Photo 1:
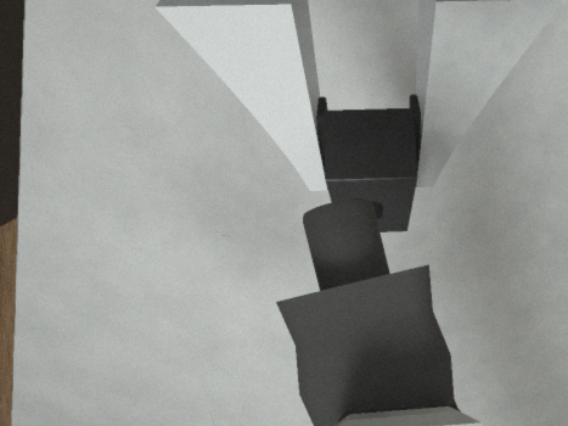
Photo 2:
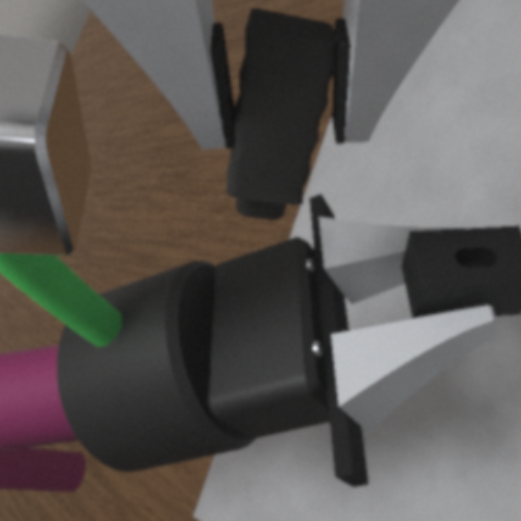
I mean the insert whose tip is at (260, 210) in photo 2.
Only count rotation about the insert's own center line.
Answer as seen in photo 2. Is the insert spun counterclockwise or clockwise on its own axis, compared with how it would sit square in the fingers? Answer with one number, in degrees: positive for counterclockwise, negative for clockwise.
2.2
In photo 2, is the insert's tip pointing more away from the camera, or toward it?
Away
